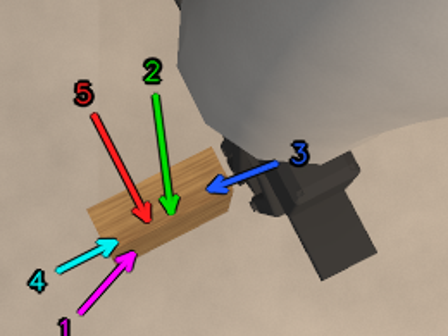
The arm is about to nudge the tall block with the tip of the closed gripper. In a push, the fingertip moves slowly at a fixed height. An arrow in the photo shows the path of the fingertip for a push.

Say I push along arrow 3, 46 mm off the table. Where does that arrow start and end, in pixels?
From (275, 163) to (210, 189)

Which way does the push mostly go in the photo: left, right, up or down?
left

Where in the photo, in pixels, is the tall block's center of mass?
(161, 210)

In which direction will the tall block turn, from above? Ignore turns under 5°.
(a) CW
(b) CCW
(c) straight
c
